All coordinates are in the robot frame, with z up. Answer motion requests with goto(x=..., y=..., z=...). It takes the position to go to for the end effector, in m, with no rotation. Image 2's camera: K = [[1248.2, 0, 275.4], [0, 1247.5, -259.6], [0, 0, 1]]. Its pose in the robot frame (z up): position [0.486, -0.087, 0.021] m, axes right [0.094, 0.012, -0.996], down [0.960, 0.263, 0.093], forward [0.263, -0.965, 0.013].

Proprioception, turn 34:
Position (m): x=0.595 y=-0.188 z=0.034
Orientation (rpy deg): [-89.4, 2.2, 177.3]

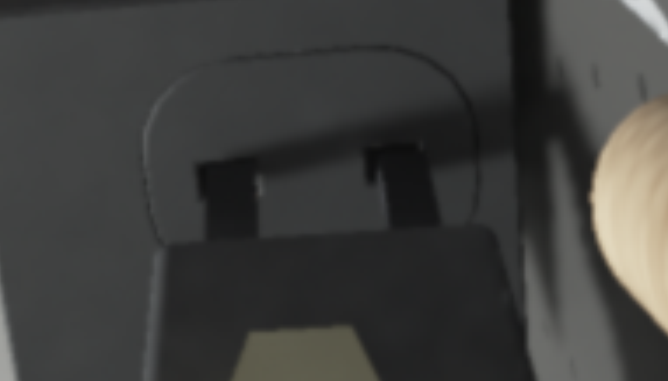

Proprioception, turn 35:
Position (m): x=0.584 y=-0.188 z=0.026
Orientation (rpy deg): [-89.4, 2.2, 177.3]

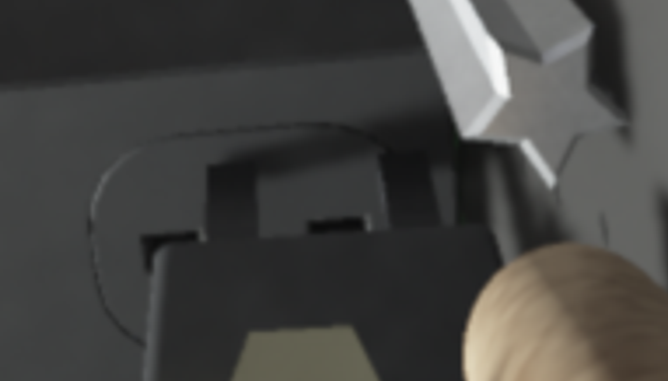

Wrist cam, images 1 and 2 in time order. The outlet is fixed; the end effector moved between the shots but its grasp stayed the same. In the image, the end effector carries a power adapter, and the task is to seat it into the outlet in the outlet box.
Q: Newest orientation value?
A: [-89.4, 2.2, 177.3]
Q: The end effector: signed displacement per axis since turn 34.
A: x=-0.011 y=0.000 z=-0.008
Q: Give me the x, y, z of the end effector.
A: x=0.584 y=-0.188 z=0.026
